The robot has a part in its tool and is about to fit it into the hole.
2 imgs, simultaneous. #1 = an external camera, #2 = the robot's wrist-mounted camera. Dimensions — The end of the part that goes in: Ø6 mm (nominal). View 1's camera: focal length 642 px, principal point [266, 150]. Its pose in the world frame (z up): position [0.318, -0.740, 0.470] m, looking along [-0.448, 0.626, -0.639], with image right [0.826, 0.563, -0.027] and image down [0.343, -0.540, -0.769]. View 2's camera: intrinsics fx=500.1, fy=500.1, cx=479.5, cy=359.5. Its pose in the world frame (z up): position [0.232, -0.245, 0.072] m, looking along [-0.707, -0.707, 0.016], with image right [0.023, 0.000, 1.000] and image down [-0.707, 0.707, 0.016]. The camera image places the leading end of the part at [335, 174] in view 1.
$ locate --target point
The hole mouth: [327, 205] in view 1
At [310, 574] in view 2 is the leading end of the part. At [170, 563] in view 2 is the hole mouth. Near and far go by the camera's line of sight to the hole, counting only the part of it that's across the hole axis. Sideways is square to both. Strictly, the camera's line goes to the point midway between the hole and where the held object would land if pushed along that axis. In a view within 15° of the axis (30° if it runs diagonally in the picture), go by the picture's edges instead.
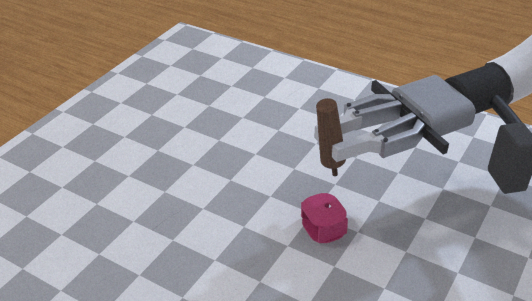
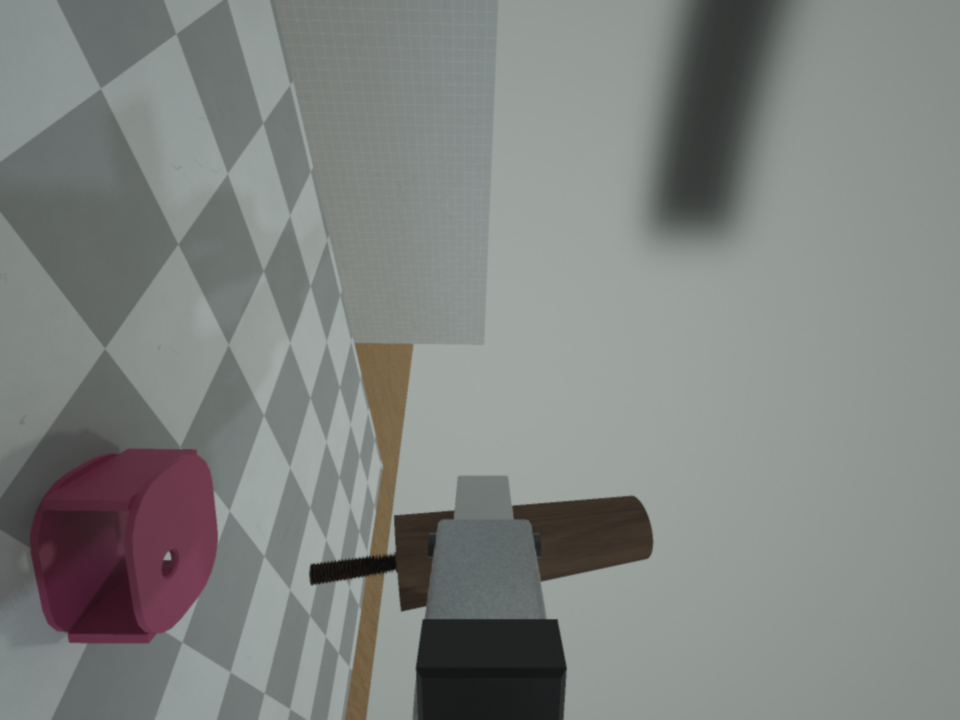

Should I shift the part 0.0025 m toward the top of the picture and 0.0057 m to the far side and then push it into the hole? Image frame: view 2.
Not yet. Swing the part's back end 8.5° toward the bottom of the picture and 5.9° to the near side, pivoting on its tip. Then make that move, and push it straight in.
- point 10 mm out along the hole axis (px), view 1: [328, 198]
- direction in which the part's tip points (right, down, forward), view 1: [0.16, 0.68, 0.72]
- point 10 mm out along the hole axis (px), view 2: [205, 564]
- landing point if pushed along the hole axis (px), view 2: [157, 573]
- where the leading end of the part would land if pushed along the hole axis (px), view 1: [333, 204]
